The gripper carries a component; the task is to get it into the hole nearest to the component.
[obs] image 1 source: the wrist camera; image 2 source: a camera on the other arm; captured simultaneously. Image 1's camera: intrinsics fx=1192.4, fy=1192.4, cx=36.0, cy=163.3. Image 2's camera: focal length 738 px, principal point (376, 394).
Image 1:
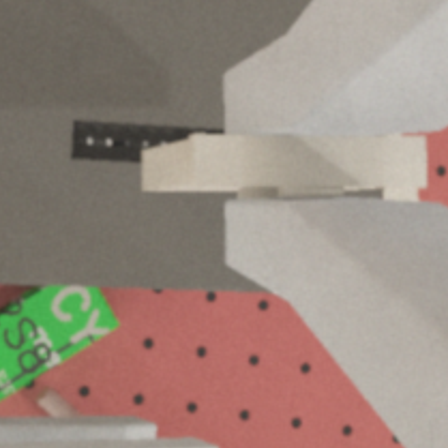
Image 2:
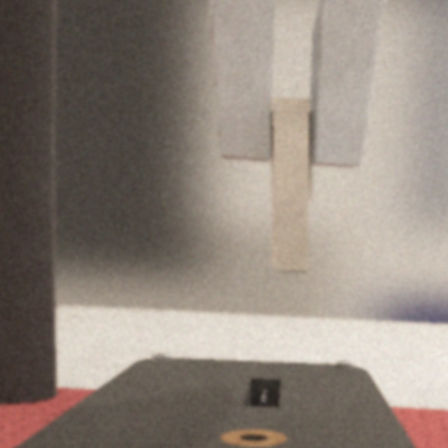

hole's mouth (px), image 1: (157, 144)
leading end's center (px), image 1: (235, 171)
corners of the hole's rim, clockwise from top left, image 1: (72, 120), (241, 130), (239, 168), (70, 159)
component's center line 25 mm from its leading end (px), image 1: (303, 162)
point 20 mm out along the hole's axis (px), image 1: (197, 141)
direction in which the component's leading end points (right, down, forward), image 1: [-0.16, 0.05, 0.99]
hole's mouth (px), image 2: (263, 391)
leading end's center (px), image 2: (289, 268)
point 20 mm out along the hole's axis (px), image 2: (266, 282)
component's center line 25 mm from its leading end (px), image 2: (287, 127)
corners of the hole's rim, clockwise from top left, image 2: (251, 378), (281, 379), (279, 407), (242, 406)
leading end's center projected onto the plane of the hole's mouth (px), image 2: (285, 387)
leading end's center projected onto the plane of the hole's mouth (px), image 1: (186, 170)
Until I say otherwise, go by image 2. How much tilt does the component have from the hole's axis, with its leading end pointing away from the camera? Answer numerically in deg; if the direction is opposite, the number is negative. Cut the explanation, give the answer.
1
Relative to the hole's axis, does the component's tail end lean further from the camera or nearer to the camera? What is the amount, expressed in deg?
nearer, 1°
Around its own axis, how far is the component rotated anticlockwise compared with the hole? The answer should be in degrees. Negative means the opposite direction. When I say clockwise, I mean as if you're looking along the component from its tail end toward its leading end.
3
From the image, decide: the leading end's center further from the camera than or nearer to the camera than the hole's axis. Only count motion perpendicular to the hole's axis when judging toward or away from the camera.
further
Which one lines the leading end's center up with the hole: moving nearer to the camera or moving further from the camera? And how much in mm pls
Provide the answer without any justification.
nearer, 4.9 mm
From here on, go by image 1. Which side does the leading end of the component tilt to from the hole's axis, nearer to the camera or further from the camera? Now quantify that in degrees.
further, 1°
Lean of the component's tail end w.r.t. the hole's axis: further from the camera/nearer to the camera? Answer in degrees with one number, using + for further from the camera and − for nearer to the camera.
-1
